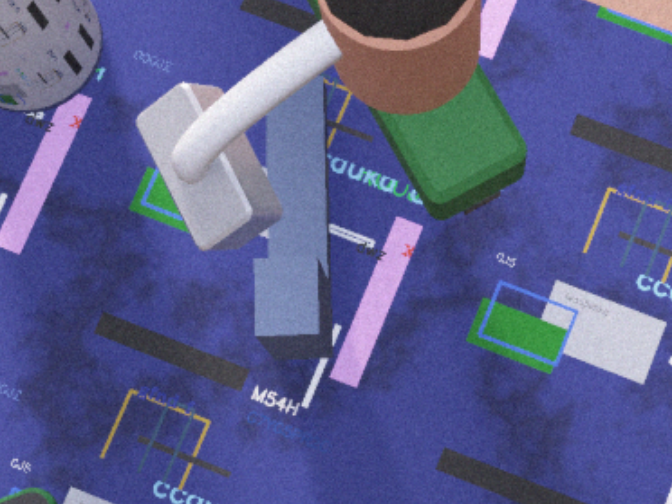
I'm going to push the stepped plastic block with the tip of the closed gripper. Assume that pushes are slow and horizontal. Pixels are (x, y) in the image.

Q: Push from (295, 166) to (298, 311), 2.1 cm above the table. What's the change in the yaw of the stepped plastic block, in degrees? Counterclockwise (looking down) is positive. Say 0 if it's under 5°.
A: 0
